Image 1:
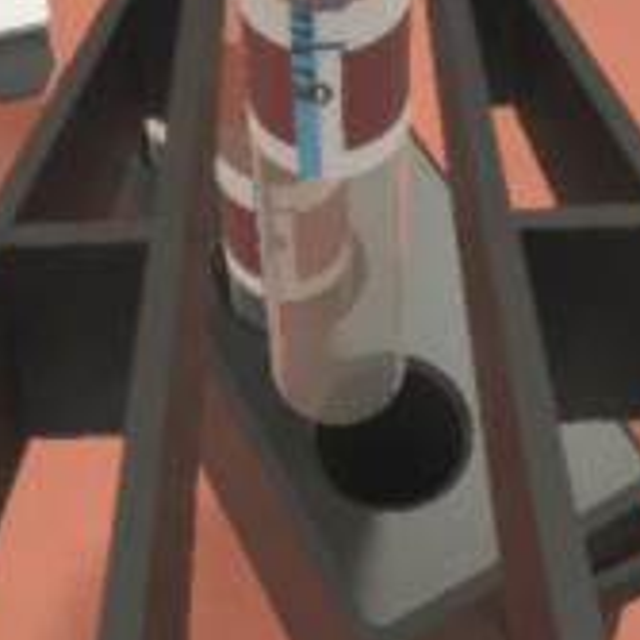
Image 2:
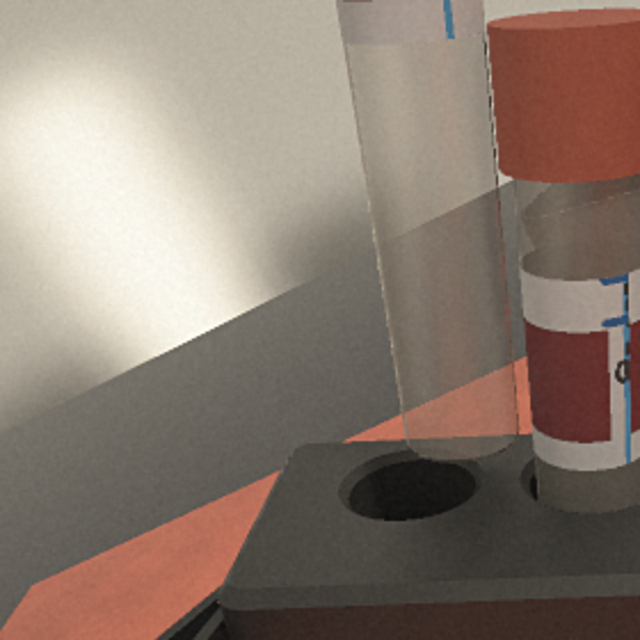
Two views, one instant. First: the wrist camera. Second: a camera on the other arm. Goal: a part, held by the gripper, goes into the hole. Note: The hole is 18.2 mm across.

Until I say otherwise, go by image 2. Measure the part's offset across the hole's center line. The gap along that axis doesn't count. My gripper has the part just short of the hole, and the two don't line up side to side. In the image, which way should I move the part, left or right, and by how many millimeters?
Left, 8.2 mm
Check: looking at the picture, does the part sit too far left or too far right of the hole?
Too far right
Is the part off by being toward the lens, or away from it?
Away from the lens, 1.1 mm.
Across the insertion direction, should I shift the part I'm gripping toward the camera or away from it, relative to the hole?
I should shift it toward the camera.
